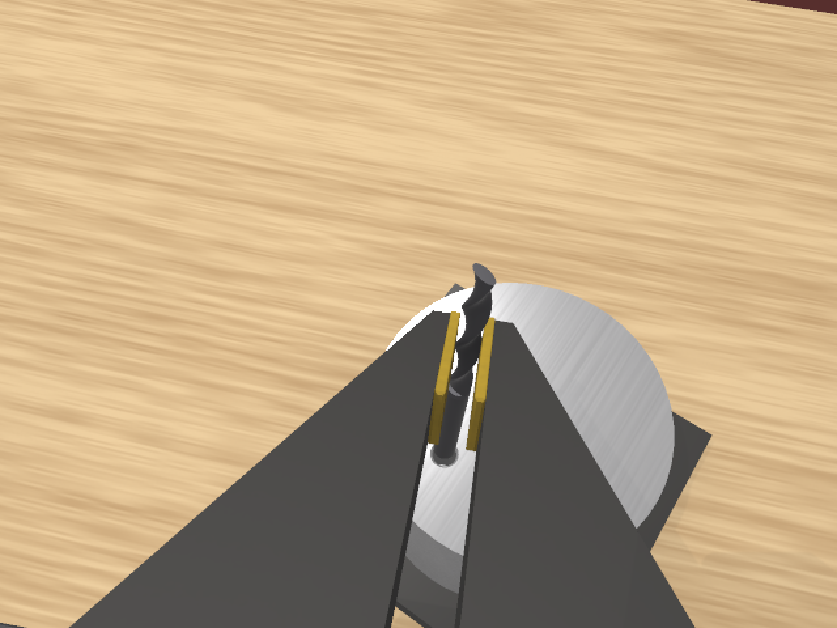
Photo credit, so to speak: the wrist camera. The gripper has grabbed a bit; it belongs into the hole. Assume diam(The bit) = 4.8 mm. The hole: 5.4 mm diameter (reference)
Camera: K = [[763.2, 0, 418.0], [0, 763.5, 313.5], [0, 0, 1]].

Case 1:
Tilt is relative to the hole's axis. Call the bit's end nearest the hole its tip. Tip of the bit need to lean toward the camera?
No
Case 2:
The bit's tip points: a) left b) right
a
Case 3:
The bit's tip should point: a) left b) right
b
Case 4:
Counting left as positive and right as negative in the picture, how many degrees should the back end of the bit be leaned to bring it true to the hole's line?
2°
